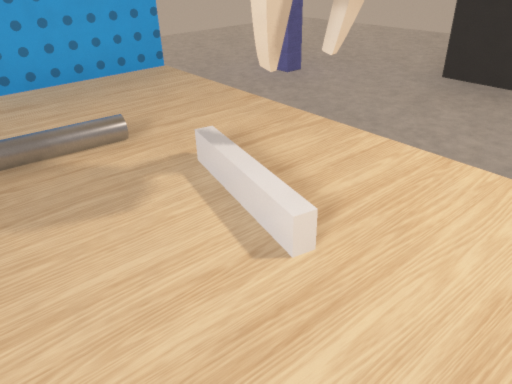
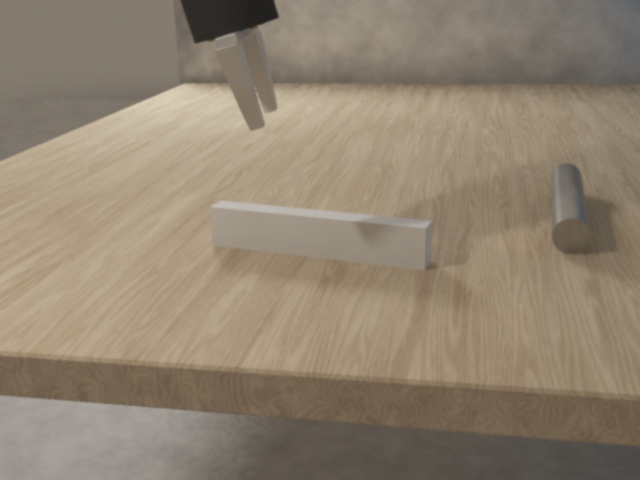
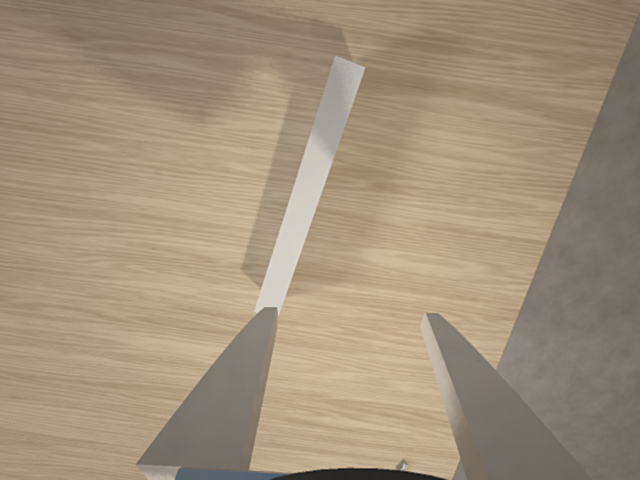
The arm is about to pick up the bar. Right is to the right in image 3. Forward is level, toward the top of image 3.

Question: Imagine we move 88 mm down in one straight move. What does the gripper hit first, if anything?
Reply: The bar

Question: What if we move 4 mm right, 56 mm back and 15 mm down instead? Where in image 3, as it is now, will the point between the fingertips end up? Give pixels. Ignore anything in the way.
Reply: (351, 392)

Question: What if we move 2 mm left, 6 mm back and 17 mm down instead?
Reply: (343, 307)
